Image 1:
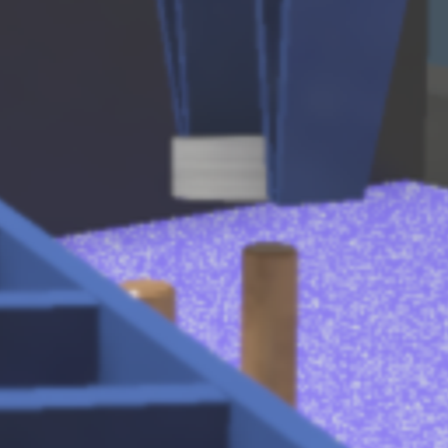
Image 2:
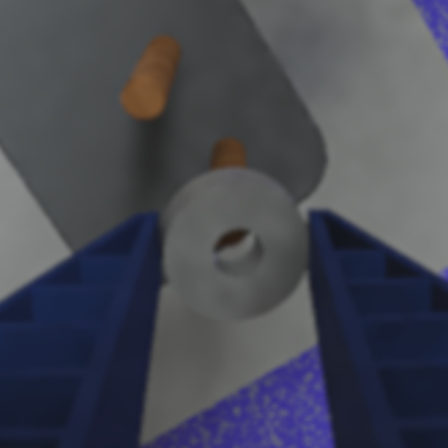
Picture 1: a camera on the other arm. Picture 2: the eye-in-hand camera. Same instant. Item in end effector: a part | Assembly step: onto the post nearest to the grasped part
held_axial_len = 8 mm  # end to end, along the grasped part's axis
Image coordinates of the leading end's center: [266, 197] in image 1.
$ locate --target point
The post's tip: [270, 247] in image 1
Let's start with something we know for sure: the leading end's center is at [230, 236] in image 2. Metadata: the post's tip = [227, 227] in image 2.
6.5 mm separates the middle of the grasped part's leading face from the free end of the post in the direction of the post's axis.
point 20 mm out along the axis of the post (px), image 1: [273, 94]
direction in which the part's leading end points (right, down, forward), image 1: [0.00, 1.00, 0.02]
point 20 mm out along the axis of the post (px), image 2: [226, 265]
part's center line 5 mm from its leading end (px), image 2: [235, 247]
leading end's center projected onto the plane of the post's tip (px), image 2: [230, 225]
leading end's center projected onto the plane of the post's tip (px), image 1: [265, 246]
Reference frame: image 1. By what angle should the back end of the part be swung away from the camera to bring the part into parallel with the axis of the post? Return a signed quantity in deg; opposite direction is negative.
-10
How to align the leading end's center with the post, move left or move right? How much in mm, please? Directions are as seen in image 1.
right, 0.6 mm
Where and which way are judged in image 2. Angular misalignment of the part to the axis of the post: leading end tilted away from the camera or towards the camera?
towards
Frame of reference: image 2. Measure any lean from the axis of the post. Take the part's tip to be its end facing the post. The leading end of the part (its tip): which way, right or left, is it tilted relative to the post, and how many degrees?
Left, 9°
